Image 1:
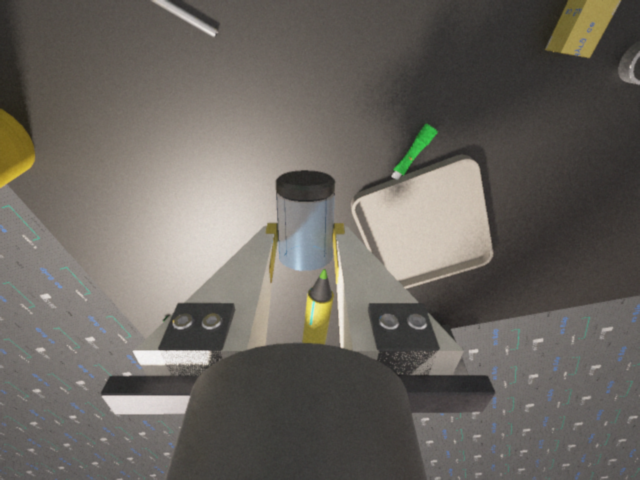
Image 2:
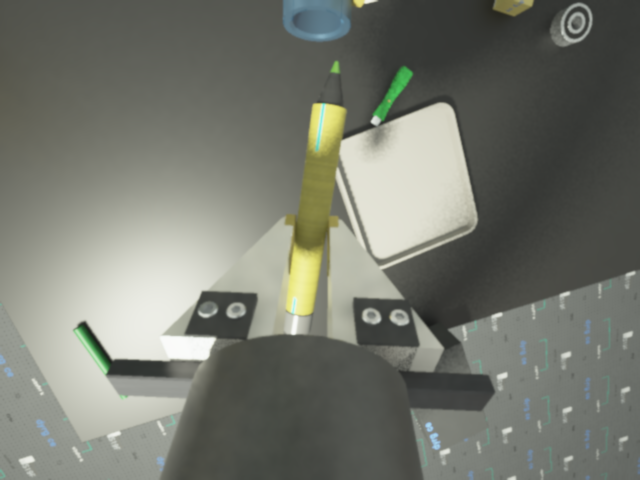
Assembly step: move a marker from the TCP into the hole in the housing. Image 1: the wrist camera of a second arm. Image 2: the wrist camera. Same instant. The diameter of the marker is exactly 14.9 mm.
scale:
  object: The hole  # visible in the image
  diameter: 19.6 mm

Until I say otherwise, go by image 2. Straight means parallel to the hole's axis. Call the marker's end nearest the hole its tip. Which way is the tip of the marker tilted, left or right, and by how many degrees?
Right, 6 degrees

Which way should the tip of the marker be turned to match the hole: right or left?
Left

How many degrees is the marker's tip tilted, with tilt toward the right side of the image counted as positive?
6°

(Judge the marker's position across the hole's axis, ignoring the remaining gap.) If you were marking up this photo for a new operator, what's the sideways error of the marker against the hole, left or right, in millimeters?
Right, 8.9 mm

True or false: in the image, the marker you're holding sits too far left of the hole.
False

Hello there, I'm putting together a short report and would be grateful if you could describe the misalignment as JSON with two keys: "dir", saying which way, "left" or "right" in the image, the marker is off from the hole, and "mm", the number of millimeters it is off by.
{"dir": "right", "mm": 8.9}

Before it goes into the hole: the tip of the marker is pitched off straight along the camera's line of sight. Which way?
Toward the lens

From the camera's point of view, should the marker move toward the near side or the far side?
Toward the near side.

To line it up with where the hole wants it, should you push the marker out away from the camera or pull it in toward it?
Pull in
